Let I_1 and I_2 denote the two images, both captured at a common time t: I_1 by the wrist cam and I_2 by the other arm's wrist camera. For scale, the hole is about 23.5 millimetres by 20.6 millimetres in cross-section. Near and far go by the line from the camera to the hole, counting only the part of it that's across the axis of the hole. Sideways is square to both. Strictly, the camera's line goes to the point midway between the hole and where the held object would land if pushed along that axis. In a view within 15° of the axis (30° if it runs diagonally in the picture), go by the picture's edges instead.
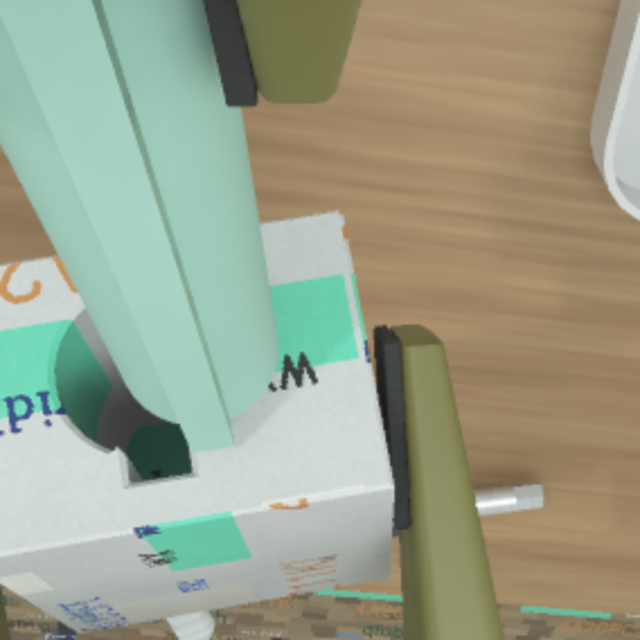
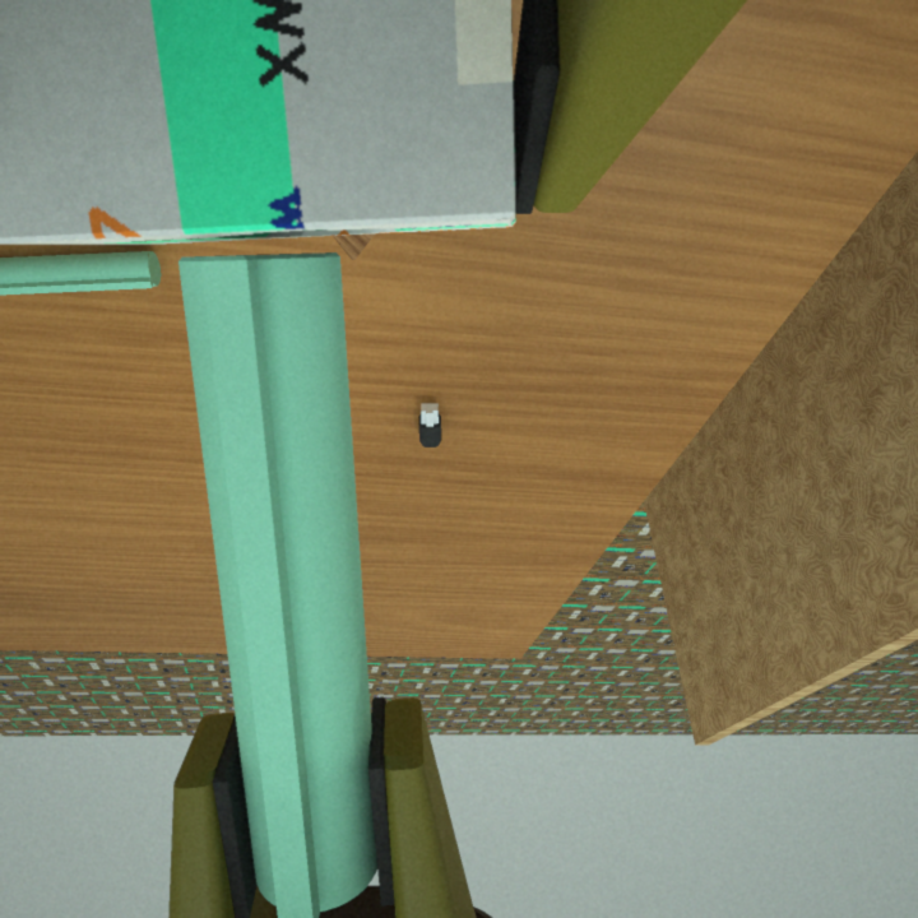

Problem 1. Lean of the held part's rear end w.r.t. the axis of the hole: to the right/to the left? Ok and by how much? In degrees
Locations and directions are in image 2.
1° left
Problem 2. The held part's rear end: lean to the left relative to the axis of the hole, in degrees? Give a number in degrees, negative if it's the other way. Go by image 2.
1
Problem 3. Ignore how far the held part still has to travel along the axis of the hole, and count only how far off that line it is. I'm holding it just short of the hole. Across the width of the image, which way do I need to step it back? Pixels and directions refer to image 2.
To the right.
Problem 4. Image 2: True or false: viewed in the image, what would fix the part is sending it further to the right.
True
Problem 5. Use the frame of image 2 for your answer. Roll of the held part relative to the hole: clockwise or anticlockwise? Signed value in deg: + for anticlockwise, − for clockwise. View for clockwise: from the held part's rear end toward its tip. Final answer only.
-1
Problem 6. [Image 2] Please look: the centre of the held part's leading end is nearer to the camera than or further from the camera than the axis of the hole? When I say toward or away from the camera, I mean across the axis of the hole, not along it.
Further
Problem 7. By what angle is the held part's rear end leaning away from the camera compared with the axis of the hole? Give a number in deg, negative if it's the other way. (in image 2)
0
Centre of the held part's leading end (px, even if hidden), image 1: [198, 350]
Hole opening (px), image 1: [143, 367]
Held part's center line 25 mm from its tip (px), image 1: [168, 258]
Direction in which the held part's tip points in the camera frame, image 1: [-0.04, 0.20, 0.98]
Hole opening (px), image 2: [315, 233]
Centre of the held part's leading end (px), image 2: [260, 254]
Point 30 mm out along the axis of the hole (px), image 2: [338, 485]
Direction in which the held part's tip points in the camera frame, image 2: [-0.03, -0.96, -0.28]
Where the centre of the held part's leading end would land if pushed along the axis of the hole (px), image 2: [258, 236]
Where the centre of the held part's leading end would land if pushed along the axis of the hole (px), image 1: [201, 356]
